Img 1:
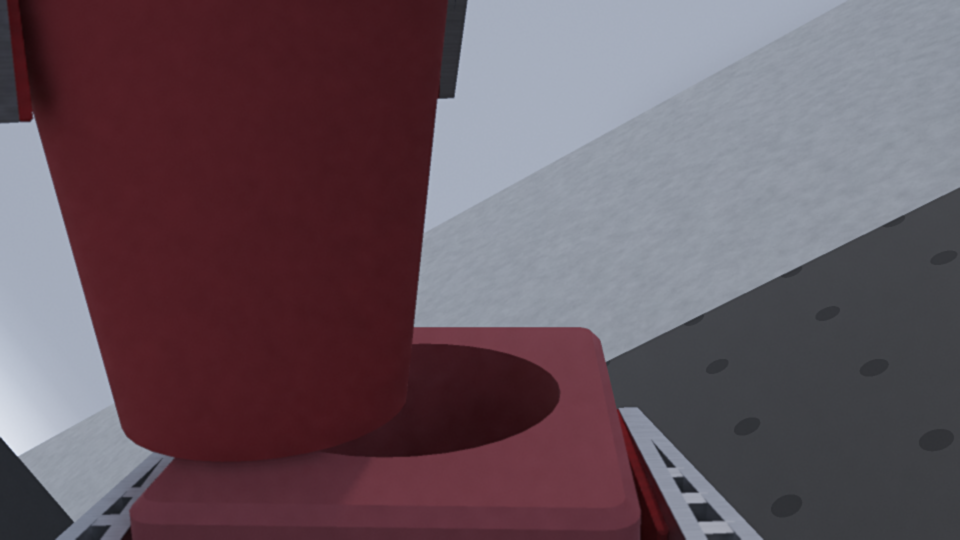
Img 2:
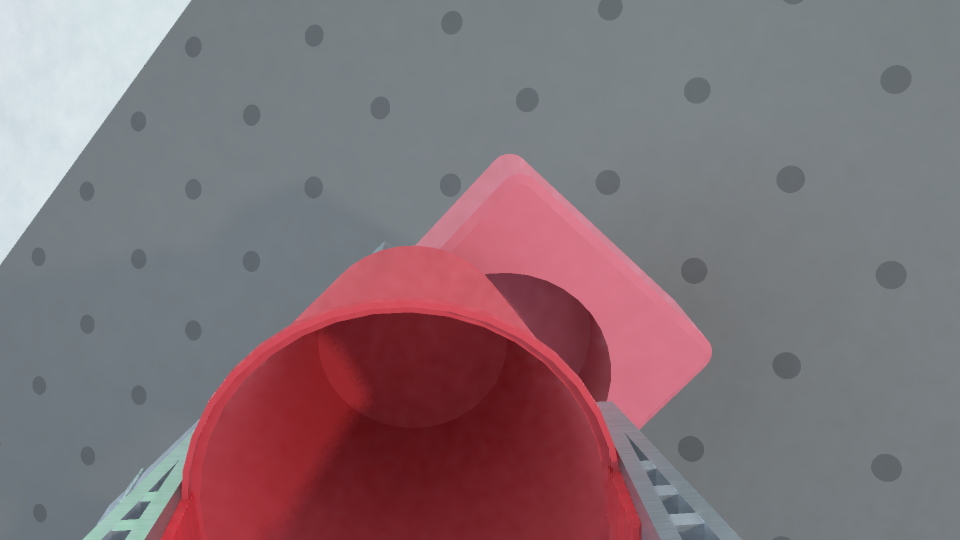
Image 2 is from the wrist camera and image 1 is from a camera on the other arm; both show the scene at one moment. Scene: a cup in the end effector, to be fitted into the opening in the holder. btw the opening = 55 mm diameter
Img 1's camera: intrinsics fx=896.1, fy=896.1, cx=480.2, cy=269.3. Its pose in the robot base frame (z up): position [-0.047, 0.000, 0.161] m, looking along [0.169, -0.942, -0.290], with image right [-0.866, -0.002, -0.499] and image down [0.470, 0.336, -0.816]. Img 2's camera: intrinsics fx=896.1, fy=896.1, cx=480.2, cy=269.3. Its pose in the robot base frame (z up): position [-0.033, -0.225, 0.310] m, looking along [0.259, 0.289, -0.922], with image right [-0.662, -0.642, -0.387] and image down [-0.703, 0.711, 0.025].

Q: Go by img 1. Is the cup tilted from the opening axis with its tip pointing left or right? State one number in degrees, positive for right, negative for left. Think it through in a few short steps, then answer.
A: Tip at (268, 401)
50 mm back along its center line: (246, 109)
If it were straight, that would be at (246, 109)
The difference has a component of 0.0 px right
At about 6.4 px/mm, that's 0.0 / 6.4 = 0.0 mm
Its back end leans asin(0.0 / 50) = 0° that way
Final answer: 0
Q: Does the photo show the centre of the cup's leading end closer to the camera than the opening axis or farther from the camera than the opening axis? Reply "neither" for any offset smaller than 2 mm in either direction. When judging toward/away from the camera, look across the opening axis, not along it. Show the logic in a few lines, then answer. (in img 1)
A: Img 1: tip at (268, 401), opening at (407, 391)
Img 2: tip at (413, 340), opening at (501, 378)
Let g be the gap along the axis, d the offset away from img 1's camera, and s the offset to the right in img 1
s ≈ -24.2 mm
In img 1 it looks -0.5 mm out along the axis: 0.93 g + 0.35 d + 0.03 s = -0.5
In img 2 it looks -13.0 mm out along the axis: 0.4 g - 0.7 d + 0.59 s = -13.0
Solving: g = 0.8 mm, d = -1.4 mm
Final answer: neither
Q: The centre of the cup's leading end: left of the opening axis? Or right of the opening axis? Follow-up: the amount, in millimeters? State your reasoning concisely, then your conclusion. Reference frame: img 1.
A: Tip at (268, 401), opening at (407, 391)
Gap along the axis ≈ 0.7 mm
Pushed straight in, it lands at (268, 404)
Its miss has a component of 138.8 px left
Scale that way ≈ 5.74 px/mm
Offset = 138.8 / 5.74 = 24.2 mm
Final answer: Left, 24.2 mm
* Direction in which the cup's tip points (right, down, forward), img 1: [0.02, 0.97, 0.23]
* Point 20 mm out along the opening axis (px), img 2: (508, 413)
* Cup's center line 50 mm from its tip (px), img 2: (408, 434)
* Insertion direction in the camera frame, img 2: [-0.05, -0.28, 0.96]
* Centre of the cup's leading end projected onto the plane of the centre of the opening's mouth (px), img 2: (413, 339)
